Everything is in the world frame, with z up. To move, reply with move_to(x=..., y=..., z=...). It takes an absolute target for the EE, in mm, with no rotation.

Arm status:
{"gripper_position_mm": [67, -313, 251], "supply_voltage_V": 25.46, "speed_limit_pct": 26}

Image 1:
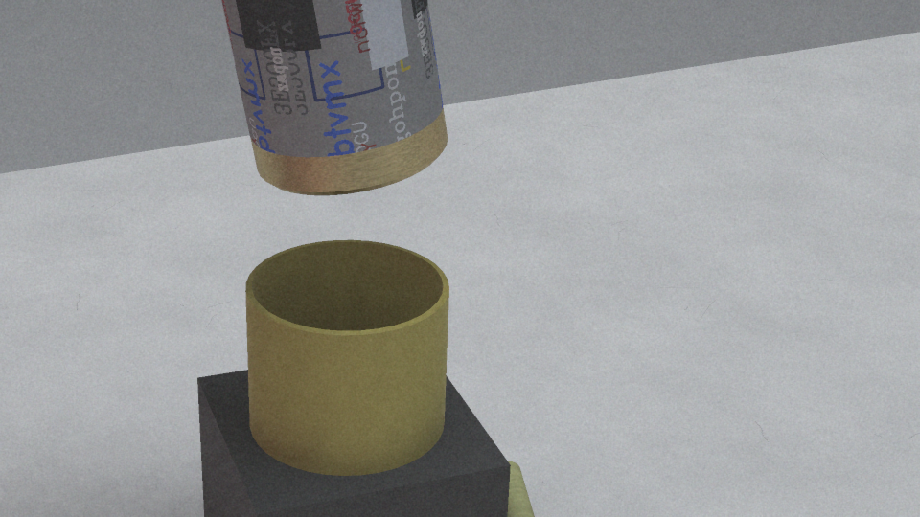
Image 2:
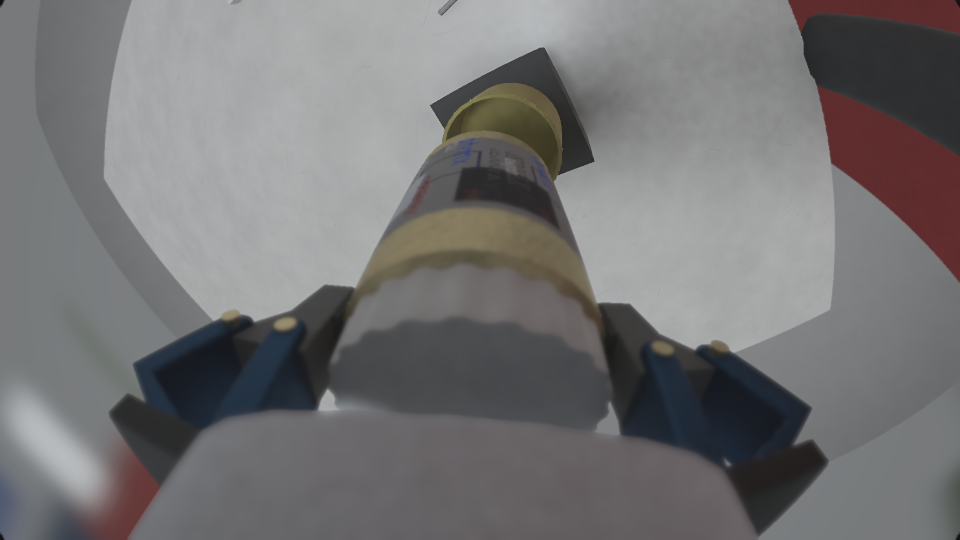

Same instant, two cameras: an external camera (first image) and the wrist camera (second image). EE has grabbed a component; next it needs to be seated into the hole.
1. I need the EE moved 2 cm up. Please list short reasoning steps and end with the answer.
Now at [67, -313, 251]
Move by [0, 0, 20]
x: 67 + 0 = 67
y: -313 + 0 = -313
z: 251 + 20 = 271
=> move_to(x=67, y=-313, z=271)

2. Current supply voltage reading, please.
25.46 V
